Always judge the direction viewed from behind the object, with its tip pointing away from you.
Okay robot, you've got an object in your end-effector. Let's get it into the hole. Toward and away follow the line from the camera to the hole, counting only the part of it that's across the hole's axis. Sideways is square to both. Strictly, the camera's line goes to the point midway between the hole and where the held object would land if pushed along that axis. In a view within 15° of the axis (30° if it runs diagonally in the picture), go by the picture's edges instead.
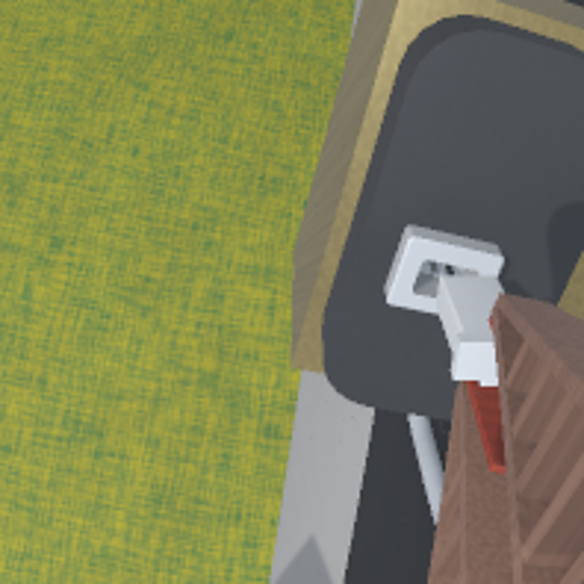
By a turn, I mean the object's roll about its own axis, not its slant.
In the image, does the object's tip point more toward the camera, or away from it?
away

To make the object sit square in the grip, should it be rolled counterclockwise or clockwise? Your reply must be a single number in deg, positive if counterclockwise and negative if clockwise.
-12

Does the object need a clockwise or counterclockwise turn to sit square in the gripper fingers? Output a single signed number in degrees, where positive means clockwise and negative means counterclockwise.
12
